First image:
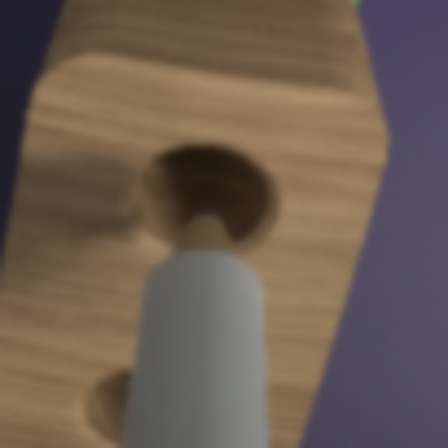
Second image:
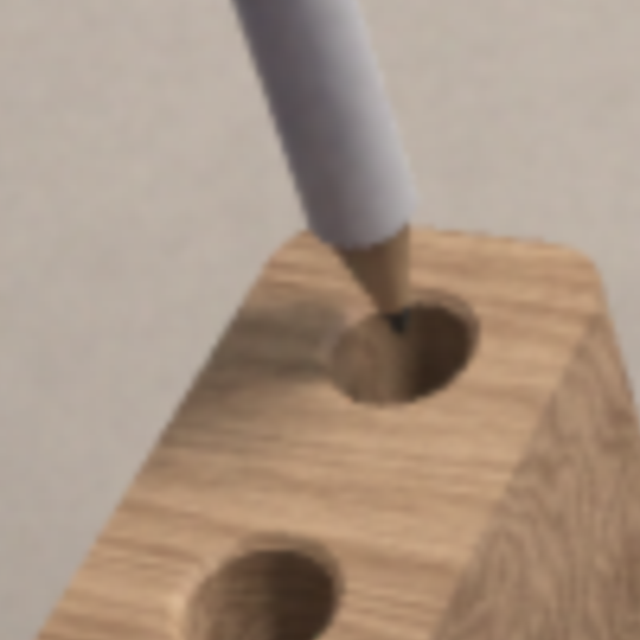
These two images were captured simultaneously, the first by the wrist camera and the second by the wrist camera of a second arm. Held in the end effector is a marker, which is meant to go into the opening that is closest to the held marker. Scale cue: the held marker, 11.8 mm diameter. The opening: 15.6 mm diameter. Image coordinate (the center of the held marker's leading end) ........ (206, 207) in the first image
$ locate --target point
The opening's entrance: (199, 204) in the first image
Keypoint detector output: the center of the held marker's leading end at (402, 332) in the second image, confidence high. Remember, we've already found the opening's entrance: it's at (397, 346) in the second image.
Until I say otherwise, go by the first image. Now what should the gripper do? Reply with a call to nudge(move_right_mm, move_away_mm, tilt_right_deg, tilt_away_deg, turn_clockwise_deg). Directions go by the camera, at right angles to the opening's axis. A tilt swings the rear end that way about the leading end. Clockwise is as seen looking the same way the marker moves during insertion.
nudge(-0.7, 0.5, 0, 0, 0)
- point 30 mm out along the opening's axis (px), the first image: (190, 362)
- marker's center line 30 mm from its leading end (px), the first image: (198, 368)
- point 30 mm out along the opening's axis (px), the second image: (327, 130)
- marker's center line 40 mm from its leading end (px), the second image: (306, 38)
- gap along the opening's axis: 1 mm
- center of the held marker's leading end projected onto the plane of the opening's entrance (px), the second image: (405, 342)
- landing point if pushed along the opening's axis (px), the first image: (206, 201)
